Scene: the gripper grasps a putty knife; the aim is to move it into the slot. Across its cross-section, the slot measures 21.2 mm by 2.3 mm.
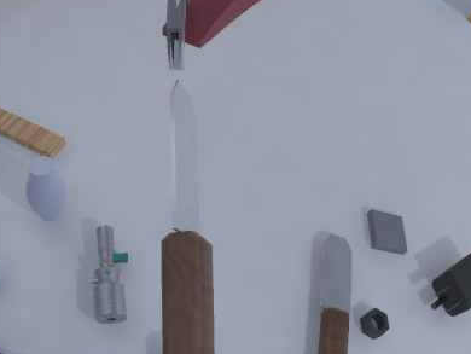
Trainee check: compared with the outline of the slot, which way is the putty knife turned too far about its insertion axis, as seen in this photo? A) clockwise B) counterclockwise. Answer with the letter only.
B
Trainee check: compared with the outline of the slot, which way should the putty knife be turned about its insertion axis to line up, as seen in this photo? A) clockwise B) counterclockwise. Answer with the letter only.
A
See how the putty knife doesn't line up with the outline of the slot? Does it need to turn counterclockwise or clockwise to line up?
clockwise
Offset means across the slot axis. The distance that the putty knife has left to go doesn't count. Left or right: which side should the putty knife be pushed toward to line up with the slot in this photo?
left
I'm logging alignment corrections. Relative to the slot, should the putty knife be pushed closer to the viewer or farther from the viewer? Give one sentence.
It should be pushed closer to the viewer.
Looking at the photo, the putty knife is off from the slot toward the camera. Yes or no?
No
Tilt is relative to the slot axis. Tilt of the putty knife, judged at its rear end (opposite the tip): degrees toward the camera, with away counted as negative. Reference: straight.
3°
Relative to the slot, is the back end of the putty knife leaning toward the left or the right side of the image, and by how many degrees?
Toward the right side, 3 degrees
